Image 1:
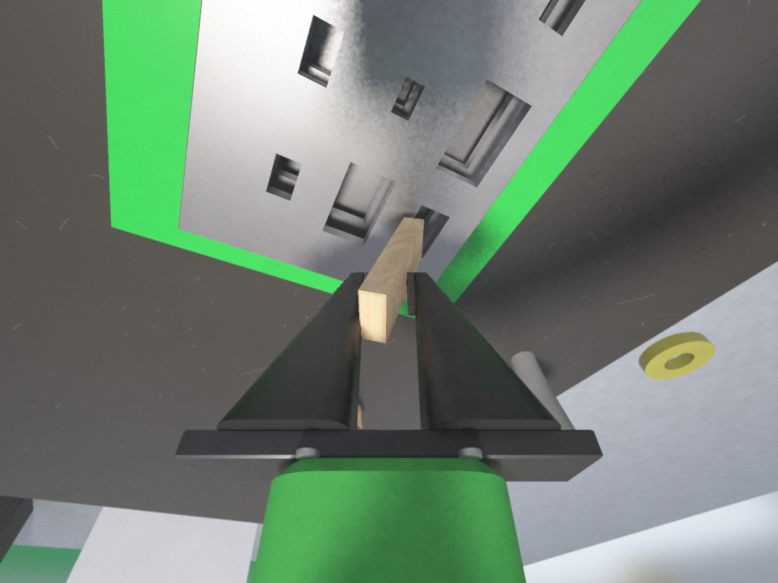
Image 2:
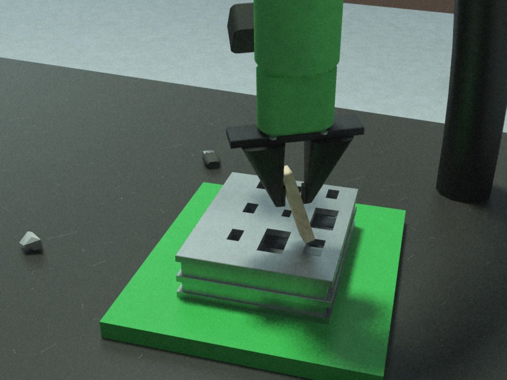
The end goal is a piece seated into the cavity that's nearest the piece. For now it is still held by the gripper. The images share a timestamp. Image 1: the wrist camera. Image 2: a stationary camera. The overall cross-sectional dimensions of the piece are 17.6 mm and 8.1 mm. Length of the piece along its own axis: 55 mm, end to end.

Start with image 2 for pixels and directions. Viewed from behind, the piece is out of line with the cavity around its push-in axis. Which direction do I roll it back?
Clockwise
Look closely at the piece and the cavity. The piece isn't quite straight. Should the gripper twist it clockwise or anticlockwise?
clockwise
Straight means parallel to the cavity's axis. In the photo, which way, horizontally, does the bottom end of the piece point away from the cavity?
Right
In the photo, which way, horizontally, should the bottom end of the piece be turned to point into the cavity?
Left
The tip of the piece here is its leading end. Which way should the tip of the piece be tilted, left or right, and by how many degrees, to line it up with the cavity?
Left, 20 degrees
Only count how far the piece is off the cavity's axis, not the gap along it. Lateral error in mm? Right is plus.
-5.4 mm
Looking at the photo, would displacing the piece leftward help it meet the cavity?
No
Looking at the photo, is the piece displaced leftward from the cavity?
Yes
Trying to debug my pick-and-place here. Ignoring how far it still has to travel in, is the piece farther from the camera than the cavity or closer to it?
Farther
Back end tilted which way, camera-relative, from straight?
Away from the camera.
